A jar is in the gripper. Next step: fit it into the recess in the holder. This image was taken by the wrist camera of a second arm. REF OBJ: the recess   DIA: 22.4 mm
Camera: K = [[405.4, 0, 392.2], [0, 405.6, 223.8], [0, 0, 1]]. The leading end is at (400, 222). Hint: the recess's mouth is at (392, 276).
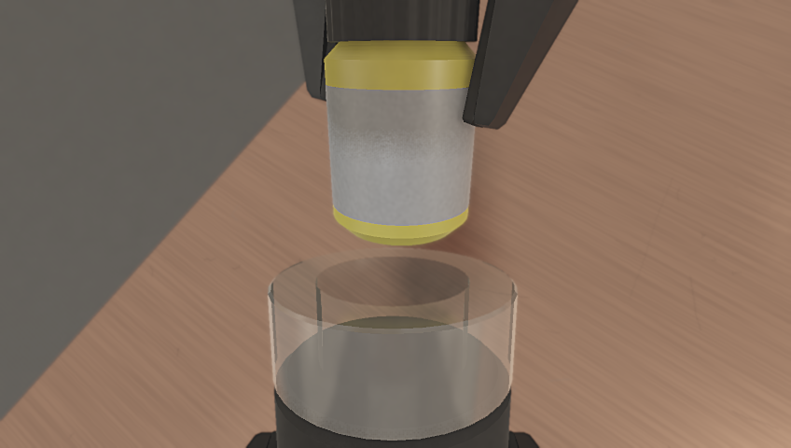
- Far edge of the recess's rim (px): (393, 256)
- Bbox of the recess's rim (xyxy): [316, 256, 469, 306]
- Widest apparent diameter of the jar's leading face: 106 px
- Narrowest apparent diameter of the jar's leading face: 41 px
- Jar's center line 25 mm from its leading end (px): (401, 47)
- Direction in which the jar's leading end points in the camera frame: [0.00, 0.92, 0.39]
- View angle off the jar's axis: 67°
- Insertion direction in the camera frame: [0.00, 0.98, 0.19]
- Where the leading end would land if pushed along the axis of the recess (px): (400, 267)
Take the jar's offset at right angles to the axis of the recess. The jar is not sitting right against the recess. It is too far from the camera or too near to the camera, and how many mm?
Too far from the camera, by 4.6 mm.
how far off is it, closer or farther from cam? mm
farther, 4.6 mm
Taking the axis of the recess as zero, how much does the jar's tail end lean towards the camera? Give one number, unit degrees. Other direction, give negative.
+12
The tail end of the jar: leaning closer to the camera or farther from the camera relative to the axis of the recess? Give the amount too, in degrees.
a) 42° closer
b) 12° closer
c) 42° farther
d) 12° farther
b
